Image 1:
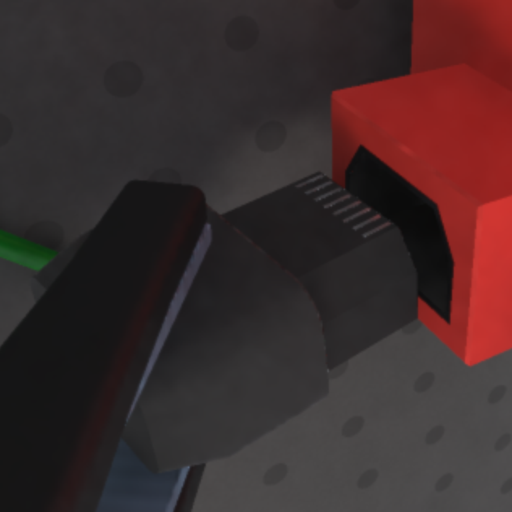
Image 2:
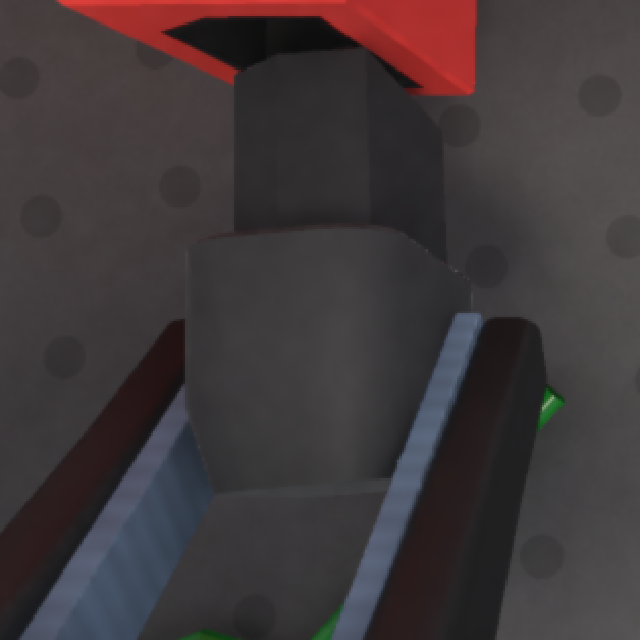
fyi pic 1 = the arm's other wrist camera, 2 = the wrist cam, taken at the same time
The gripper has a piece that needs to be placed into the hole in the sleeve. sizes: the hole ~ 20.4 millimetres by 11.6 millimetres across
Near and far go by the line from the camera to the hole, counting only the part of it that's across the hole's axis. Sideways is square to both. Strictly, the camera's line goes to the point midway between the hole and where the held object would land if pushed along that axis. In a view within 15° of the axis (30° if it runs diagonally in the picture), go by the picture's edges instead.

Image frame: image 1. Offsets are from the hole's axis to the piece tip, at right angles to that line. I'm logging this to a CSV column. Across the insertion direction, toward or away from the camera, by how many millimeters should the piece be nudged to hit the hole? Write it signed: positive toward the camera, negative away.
3.9
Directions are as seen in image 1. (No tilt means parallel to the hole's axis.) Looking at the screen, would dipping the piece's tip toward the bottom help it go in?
Yes
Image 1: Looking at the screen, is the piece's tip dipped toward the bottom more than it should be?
No
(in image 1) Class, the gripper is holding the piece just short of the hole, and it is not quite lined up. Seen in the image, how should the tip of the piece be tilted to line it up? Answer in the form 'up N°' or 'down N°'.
down 8°
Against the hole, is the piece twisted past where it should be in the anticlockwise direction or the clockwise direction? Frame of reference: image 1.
clockwise
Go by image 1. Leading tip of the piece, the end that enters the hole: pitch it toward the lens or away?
Toward the lens
